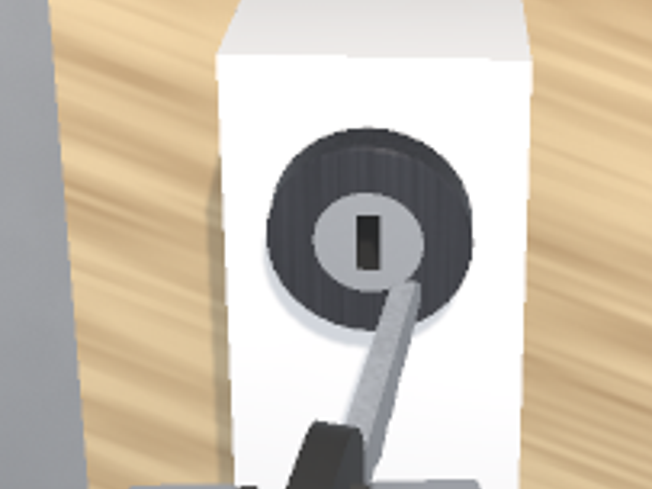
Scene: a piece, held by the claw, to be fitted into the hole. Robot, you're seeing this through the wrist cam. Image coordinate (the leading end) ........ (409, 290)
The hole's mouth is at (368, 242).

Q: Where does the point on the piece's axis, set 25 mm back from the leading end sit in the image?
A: (359, 454)
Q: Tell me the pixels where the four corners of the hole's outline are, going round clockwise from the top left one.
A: (355, 214), (380, 215), (380, 270), (356, 269)
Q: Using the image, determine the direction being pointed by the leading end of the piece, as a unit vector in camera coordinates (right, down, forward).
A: [0.26, -0.32, 0.91]
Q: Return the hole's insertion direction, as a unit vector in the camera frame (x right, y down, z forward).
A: [0.12, -0.28, 0.95]
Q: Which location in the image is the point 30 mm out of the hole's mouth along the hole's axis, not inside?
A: (349, 412)
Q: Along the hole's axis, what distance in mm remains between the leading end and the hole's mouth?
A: 9.5 mm
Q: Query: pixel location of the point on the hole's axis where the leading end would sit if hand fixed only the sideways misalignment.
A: (363, 288)
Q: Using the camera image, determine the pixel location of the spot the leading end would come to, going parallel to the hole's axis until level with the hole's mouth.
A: (412, 244)
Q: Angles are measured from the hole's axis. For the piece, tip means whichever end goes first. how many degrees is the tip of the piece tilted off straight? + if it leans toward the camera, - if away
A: +3.3°
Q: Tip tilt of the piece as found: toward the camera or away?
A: As found, the tip is tilted 3.3° toward the camera.
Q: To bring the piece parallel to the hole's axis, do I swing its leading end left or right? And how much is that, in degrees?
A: left, 8.3 degrees
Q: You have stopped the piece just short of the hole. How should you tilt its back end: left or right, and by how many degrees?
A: Right, 8.3°
